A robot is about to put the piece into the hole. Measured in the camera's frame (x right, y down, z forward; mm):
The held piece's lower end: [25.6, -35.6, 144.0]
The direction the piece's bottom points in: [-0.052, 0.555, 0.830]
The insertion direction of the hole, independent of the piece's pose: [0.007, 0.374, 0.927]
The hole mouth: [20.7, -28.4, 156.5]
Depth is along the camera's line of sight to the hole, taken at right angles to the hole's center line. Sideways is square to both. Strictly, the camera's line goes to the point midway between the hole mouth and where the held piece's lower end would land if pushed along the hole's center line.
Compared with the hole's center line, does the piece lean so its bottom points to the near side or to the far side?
Near side

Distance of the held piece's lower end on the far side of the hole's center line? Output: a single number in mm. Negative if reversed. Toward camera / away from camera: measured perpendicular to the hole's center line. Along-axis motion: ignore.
3

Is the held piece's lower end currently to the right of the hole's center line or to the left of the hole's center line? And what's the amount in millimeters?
4 mm right
